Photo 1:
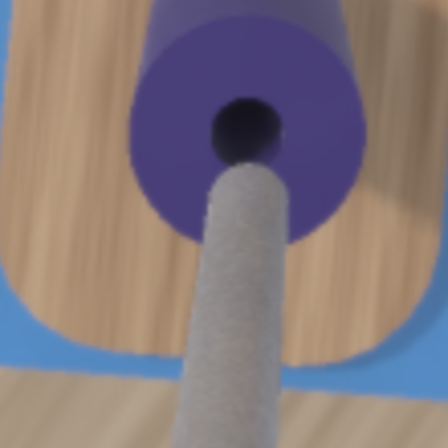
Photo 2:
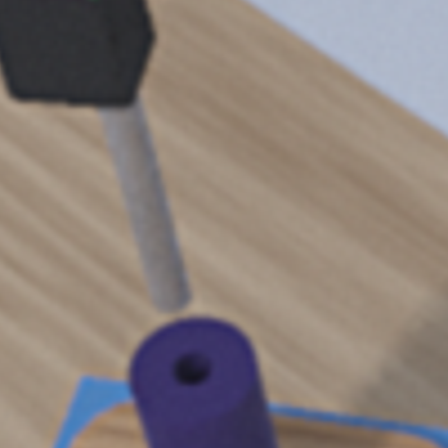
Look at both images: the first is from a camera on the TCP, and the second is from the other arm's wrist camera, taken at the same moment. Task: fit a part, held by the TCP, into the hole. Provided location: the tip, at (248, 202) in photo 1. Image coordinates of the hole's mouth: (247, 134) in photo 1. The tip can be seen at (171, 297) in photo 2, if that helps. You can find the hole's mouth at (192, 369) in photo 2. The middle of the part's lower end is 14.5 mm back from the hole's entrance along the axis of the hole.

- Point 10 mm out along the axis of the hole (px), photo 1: (247, 180)
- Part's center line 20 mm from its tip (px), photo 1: (234, 341)
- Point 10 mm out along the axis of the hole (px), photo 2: (178, 320)
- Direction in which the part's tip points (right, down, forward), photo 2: [0.02, 0.60, 0.80]
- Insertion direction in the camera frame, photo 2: [0.04, 0.63, 0.78]
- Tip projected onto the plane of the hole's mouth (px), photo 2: (191, 368)
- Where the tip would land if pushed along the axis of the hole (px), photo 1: (248, 132)

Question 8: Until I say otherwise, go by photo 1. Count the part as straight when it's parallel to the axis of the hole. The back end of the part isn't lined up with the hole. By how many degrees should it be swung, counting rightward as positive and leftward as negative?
+2.1°

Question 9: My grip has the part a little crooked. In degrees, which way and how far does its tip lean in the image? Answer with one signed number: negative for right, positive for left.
-2.1°

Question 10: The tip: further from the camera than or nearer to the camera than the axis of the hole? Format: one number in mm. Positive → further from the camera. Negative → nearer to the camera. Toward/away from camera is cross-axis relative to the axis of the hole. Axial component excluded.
-0.1
